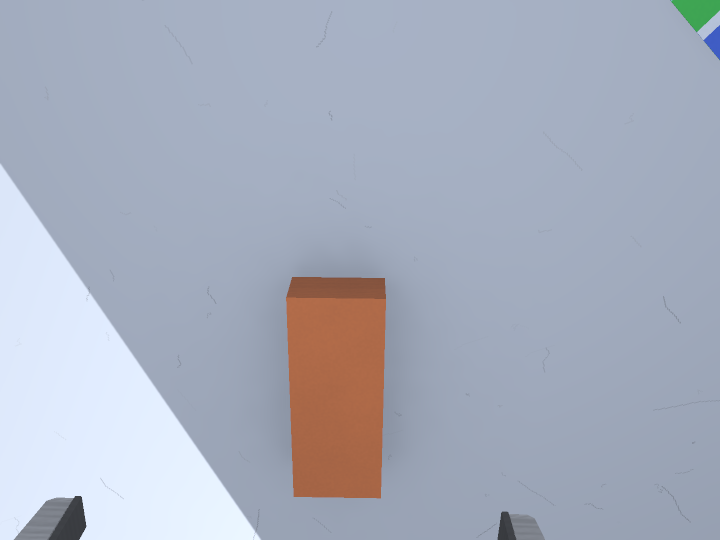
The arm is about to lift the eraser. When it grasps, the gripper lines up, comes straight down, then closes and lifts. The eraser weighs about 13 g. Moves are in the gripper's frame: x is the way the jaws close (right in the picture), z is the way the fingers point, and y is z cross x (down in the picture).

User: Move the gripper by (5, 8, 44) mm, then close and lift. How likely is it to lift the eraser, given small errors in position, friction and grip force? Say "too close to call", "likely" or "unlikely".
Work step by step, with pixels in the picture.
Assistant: Open fingertips: (186, 408) and (483, 419)
Their height above the table: 16 mm
Way in: clear.
Between the pads: nothing. They close 4 mm short of it.
Answer: unlikely

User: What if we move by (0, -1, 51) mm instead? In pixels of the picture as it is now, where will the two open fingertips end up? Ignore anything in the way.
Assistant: (169, 357) and (460, 367)

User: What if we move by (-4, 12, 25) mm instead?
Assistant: (121, 469) and (452, 481)
